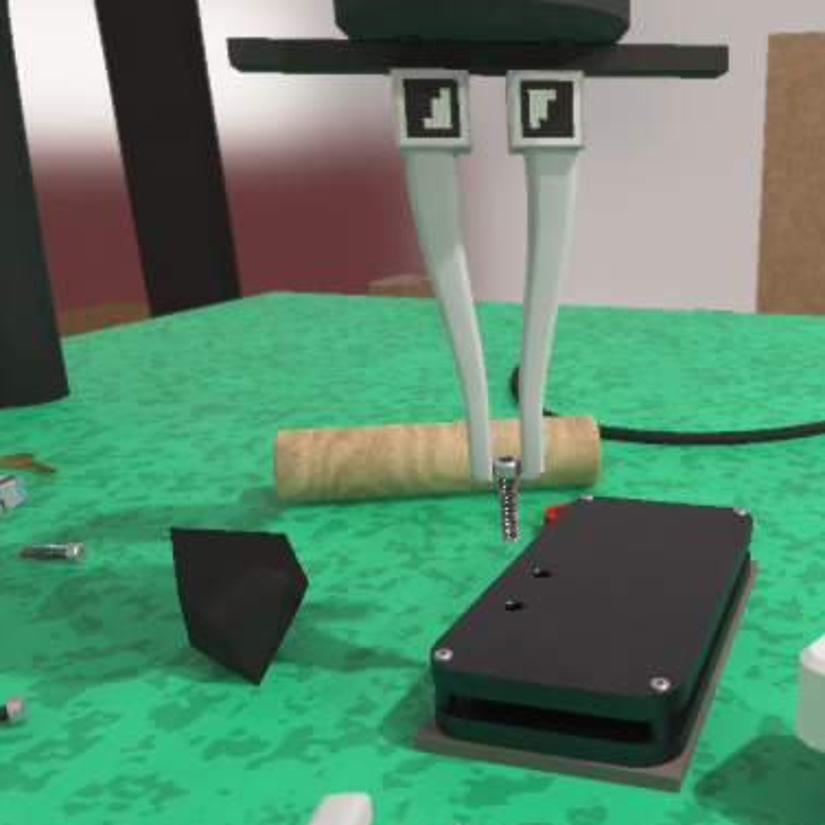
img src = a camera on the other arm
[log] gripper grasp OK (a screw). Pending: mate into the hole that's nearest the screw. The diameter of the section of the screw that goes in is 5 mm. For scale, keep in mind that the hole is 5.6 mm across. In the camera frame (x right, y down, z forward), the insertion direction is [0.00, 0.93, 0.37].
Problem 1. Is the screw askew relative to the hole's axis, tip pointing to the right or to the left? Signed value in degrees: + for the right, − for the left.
0.3
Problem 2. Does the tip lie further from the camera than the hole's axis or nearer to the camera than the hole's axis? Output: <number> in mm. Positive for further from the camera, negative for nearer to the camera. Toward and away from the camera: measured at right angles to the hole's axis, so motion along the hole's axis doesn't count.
2.0
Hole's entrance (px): [513, 606]
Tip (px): [510, 537]
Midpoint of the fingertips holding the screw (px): [507, 478]
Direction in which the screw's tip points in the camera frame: [0.00, 0.90, 0.43]
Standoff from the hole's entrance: 20.0 mm
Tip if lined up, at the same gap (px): [510, 539]
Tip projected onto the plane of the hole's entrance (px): [513, 603]
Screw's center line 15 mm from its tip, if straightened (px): [507, 485]
